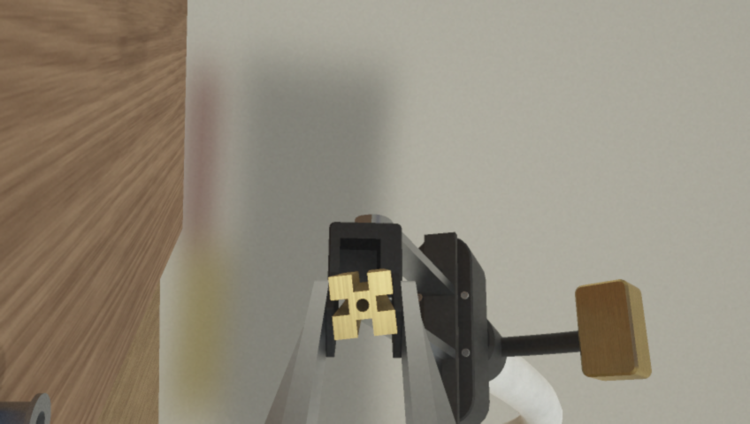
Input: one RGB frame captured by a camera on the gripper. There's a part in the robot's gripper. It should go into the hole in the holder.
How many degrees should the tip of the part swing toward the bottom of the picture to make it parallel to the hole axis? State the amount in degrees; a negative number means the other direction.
12
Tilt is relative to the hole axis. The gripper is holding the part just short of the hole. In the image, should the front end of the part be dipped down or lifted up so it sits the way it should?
down
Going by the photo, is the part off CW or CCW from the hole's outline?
It's off 7° CCW.
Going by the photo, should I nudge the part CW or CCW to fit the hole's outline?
Nudge it 7° CW.
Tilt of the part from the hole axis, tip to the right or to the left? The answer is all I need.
Right
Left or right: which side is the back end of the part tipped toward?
Left
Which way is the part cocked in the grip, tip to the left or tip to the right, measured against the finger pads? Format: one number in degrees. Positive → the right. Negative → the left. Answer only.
0
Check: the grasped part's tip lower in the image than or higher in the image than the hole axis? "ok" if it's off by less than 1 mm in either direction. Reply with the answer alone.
Lower
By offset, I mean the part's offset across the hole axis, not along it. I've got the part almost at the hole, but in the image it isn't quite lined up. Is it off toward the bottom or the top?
bottom
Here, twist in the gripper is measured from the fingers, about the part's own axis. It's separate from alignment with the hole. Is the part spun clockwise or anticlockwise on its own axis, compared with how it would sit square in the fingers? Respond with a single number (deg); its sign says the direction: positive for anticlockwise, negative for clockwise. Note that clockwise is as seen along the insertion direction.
7
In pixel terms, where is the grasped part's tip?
(365,290)
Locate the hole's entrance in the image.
(360,258)
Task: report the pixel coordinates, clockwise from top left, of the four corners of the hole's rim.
(340,237), (380,238), (380,279), (339,278)
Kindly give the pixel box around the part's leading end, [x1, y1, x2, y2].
[343, 268, 388, 313]
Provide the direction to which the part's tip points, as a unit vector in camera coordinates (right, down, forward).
[-0.01, 0.09, 1.00]
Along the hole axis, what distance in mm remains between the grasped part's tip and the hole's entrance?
Can't tell exactly when looking along the axis: roughly 0 to 17 mm. A look from the side would help.
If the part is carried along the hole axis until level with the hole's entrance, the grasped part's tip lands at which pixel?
(365,292)
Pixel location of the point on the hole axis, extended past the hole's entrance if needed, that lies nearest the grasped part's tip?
(360,256)
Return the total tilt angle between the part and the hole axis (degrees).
12
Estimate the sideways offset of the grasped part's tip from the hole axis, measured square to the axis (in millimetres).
13.3
